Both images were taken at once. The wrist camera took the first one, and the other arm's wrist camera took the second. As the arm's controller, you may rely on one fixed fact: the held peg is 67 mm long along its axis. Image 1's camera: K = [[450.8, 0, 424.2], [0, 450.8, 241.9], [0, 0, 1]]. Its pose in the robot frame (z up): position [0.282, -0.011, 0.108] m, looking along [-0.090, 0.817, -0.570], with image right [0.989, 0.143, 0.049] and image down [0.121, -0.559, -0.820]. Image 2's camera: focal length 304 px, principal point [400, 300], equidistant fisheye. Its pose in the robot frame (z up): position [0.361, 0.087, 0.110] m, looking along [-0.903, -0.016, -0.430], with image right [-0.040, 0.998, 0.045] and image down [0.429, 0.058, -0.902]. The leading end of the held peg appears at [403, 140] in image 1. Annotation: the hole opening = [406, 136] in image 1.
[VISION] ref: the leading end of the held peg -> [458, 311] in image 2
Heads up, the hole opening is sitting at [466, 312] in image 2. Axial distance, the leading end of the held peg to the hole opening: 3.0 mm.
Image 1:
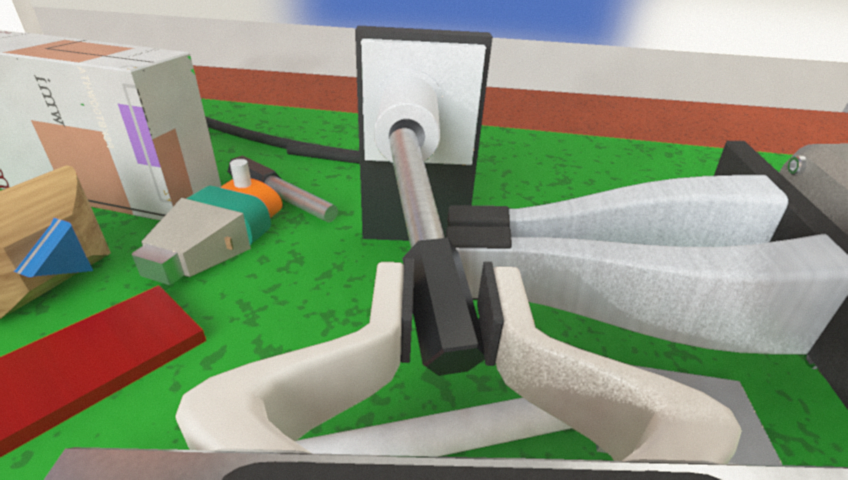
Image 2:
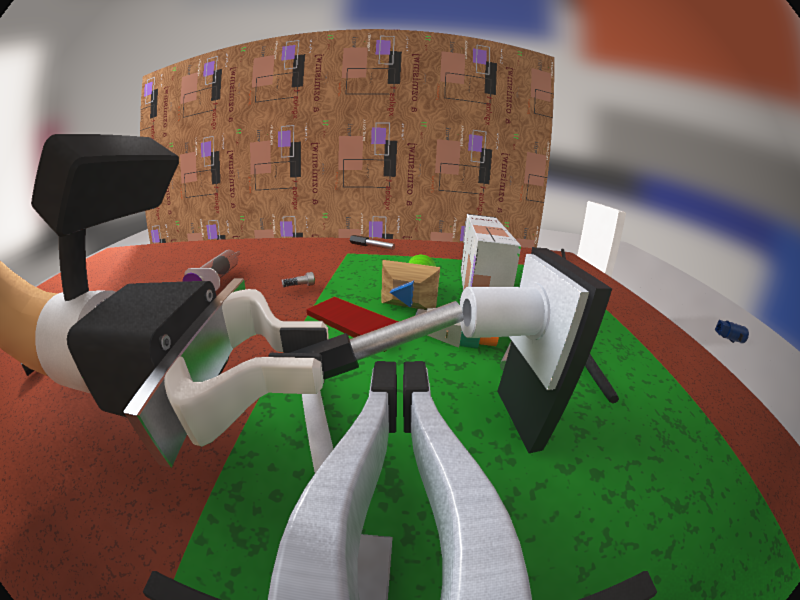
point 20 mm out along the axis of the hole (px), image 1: [404, 166]
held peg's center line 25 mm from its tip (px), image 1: [418, 203]
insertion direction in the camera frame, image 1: [0.00, -0.57, 0.82]
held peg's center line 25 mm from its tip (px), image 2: [395, 334]
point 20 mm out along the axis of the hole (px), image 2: [413, 313]
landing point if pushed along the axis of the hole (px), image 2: [466, 311]
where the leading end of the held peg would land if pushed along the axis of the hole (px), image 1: [403, 136]

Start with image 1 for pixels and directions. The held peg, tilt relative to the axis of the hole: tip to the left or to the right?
left

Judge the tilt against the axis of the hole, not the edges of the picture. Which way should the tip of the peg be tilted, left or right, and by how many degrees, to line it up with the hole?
Right, 12 degrees

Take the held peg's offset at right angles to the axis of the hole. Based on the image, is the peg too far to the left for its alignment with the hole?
Yes

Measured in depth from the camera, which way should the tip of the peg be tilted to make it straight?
Away from the camera

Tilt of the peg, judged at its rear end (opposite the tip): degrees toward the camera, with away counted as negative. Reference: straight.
-15°

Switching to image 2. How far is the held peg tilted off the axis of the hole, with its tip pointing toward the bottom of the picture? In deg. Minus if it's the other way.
-19

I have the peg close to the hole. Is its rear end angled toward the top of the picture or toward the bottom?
Bottom

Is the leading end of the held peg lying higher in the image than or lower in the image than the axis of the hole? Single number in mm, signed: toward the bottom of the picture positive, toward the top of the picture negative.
-0.5
